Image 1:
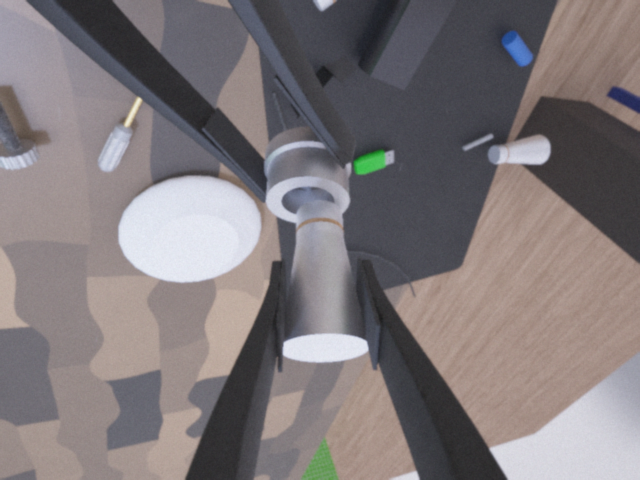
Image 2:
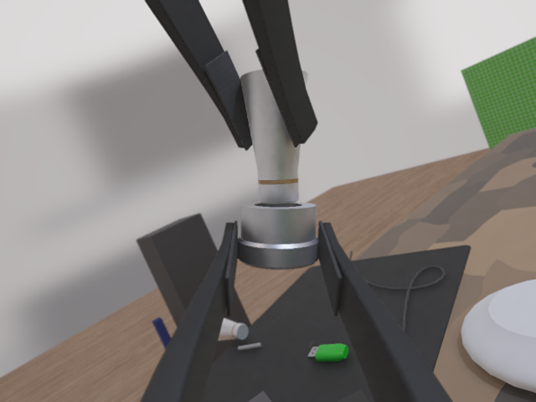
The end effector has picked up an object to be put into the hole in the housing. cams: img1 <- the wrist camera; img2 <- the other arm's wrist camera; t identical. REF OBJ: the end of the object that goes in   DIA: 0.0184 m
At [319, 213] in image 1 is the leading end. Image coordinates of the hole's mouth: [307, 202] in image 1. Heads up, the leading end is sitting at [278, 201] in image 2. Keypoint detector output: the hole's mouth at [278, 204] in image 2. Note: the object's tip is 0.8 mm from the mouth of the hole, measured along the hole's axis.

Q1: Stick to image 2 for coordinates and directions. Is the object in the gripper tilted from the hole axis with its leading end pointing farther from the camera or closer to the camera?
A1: Farther

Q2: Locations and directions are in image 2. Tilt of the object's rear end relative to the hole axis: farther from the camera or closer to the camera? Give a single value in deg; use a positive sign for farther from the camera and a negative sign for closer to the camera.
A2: -2

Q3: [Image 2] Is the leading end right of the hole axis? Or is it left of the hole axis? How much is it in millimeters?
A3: Right, 0.4 mm

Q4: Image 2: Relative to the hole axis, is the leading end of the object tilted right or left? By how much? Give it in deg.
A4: Right, 2 degrees

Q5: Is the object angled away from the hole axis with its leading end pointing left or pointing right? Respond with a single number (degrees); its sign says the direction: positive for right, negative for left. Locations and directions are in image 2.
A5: 2

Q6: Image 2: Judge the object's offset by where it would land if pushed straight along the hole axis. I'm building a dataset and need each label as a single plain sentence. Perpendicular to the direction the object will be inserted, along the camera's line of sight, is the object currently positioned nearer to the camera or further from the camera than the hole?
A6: It is positioned further from the camera.

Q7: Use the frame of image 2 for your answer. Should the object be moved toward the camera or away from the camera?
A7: toward the camera

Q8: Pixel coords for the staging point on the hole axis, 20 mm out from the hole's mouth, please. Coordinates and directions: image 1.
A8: [307, 247]

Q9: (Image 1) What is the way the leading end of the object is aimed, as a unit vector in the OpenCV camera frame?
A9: [-0.02, -0.84, 0.54]

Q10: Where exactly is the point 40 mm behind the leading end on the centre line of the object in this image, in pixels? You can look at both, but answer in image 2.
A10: [275, 112]

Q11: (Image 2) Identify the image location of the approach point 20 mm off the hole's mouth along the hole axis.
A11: [278, 158]

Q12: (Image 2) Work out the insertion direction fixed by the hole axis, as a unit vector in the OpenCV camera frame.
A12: [0.00, 1.00, 0.07]

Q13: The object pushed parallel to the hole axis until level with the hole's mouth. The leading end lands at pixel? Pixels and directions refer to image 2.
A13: [278, 203]

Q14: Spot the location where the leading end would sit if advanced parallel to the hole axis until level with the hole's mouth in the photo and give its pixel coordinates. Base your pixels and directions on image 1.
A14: [319, 211]

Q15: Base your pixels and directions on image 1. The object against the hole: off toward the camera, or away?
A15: away

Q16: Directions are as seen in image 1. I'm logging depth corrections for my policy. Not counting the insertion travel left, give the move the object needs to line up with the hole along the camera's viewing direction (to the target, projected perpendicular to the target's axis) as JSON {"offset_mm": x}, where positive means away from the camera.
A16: {"offset_mm": -7.0}

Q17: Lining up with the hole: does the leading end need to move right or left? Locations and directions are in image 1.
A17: Left
